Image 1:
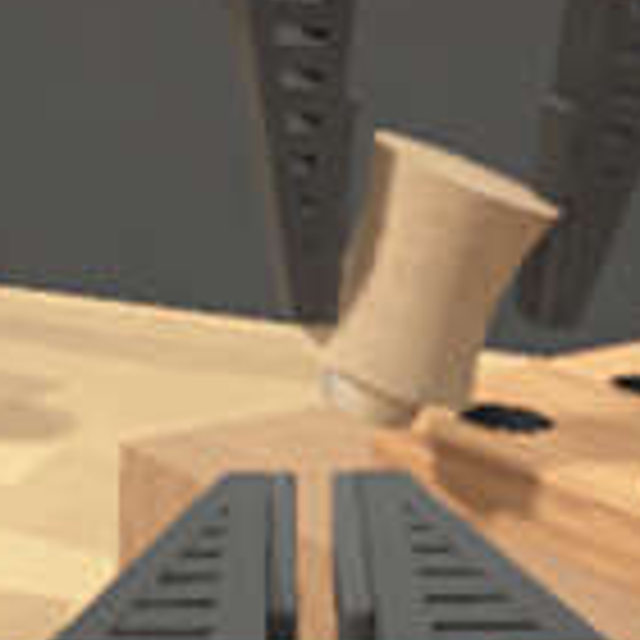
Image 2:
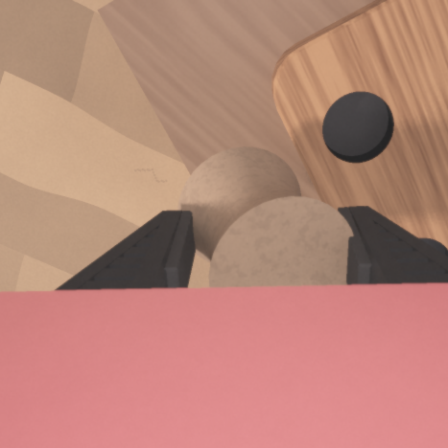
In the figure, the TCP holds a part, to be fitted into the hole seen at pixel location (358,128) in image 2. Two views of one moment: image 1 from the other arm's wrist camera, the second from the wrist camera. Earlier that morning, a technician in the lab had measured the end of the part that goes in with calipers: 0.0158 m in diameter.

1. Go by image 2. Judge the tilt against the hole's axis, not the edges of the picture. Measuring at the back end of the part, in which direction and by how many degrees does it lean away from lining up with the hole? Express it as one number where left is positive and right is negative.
-17°
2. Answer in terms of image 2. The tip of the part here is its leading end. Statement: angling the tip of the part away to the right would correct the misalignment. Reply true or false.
true
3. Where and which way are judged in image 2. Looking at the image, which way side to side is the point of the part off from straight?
Left
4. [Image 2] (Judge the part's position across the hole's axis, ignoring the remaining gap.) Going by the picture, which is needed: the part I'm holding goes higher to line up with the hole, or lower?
higher
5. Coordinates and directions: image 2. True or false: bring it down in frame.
False
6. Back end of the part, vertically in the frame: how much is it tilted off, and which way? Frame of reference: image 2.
4°, down
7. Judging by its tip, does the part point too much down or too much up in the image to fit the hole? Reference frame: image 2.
up
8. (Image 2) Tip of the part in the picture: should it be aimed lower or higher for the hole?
lower
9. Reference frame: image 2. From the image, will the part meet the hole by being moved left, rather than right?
No
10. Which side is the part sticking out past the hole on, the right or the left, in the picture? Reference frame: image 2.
left
